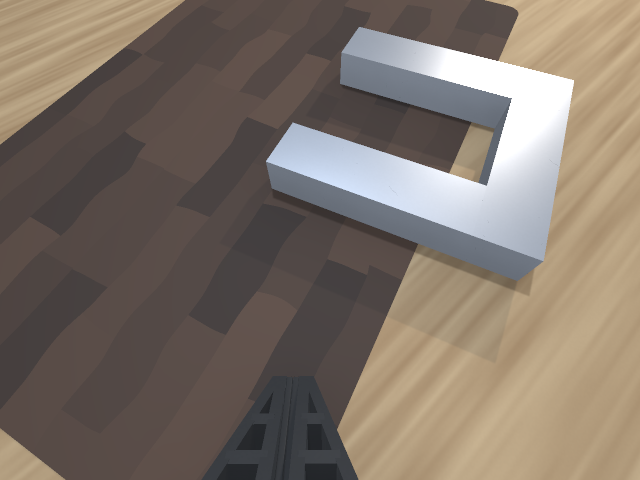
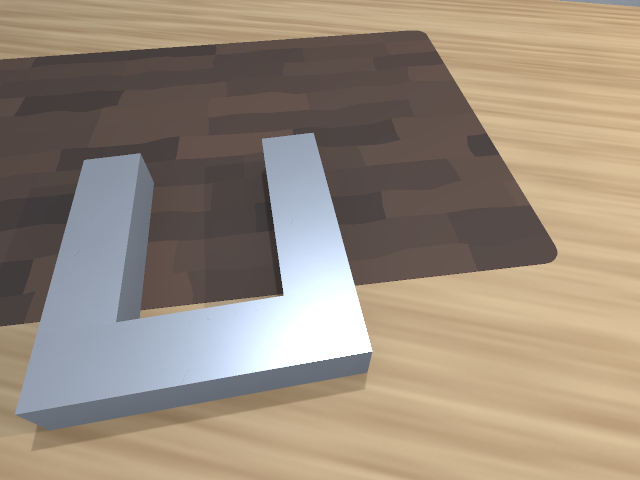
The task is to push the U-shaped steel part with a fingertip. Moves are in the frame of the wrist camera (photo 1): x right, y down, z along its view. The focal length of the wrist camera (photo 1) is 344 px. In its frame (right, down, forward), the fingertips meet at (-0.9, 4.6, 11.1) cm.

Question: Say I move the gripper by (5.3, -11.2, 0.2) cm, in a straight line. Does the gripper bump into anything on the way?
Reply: No.

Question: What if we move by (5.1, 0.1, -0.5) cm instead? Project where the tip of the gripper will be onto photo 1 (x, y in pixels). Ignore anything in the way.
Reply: (457, 392)

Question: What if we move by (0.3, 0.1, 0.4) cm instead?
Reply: (303, 380)

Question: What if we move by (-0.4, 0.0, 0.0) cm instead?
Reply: (279, 383)

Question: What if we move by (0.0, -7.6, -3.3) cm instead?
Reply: (282, 108)
